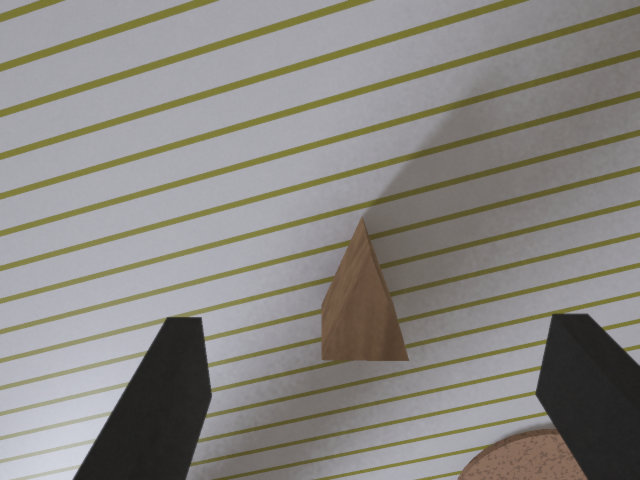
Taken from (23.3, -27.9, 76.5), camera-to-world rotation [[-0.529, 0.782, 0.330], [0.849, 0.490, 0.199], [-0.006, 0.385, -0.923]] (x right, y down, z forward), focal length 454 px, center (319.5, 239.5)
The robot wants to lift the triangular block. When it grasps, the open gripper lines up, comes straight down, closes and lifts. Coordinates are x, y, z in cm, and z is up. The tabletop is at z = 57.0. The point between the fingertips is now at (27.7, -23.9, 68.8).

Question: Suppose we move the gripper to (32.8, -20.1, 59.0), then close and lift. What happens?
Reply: It's held firmly, and lifts cleanly.

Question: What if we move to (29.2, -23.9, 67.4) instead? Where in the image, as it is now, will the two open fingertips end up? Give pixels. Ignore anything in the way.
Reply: (194, 362) and (475, 360)

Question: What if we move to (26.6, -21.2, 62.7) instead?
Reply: (338, 256) and (546, 254)

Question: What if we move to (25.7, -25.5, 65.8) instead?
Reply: (215, 197) and (496, 194)

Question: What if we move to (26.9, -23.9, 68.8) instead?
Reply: (224, 329) and (568, 327)
